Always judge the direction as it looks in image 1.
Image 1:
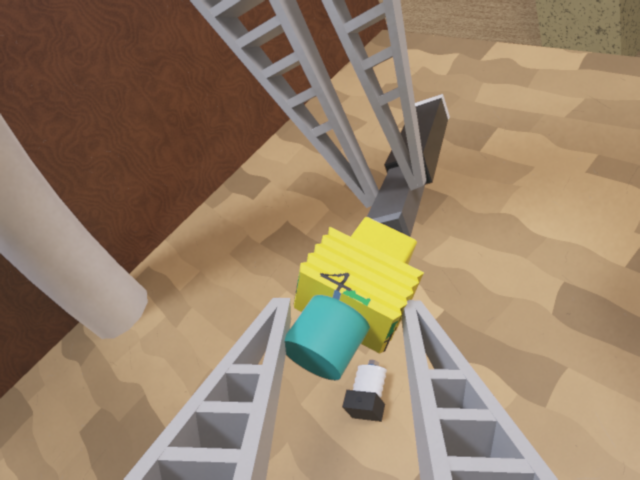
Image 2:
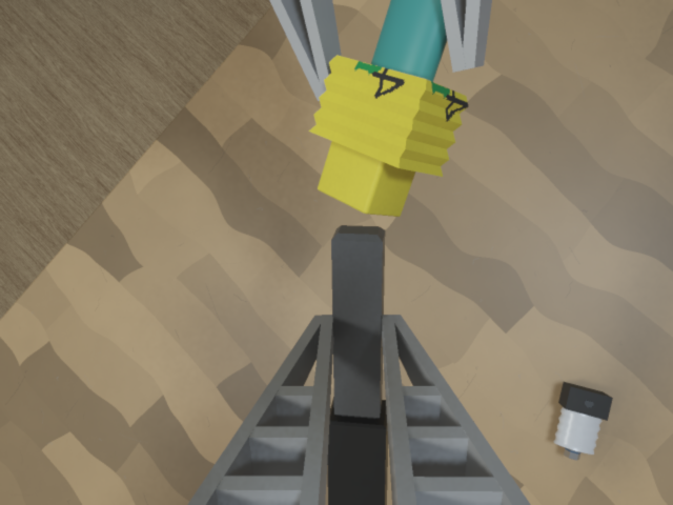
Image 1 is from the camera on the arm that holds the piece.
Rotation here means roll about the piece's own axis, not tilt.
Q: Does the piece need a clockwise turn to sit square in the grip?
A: No
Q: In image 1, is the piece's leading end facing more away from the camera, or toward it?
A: Away
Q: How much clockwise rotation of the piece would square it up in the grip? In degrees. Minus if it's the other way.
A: -11
